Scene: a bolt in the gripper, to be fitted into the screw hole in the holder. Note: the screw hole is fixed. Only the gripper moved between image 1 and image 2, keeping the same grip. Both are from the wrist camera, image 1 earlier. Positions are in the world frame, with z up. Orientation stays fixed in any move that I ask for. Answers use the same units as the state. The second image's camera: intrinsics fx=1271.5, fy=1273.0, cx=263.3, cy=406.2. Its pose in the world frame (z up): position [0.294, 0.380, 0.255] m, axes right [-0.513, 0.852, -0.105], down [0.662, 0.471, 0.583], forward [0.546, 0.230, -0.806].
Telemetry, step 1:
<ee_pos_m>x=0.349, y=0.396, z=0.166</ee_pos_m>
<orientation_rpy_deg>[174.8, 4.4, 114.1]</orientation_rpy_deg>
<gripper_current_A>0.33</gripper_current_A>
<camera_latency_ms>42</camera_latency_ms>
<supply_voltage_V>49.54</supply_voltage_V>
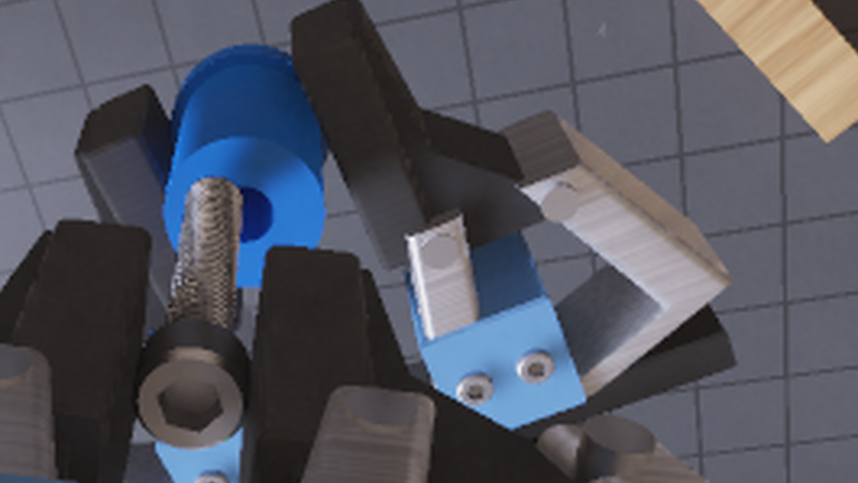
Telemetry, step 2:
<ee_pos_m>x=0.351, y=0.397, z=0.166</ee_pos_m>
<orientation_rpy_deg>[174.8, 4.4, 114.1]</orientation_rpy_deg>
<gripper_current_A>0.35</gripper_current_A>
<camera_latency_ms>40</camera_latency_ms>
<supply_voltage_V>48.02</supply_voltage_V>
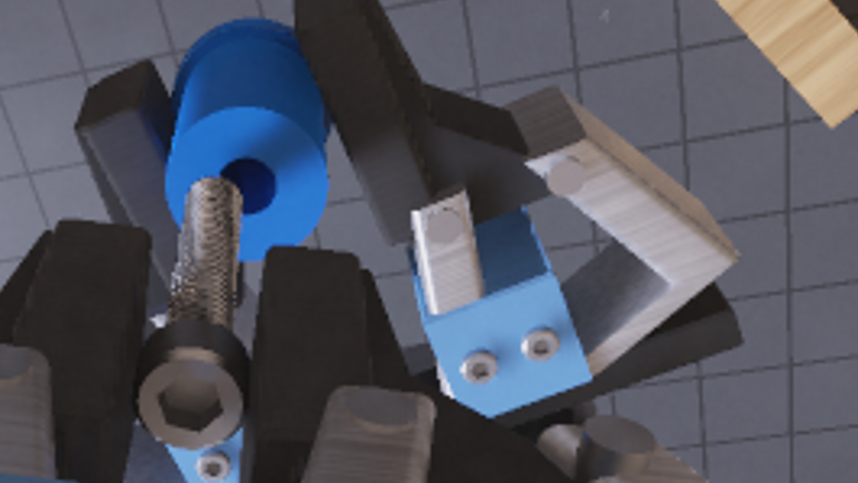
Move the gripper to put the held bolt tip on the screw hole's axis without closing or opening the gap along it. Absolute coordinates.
x=0.349, y=0.400, z=0.166
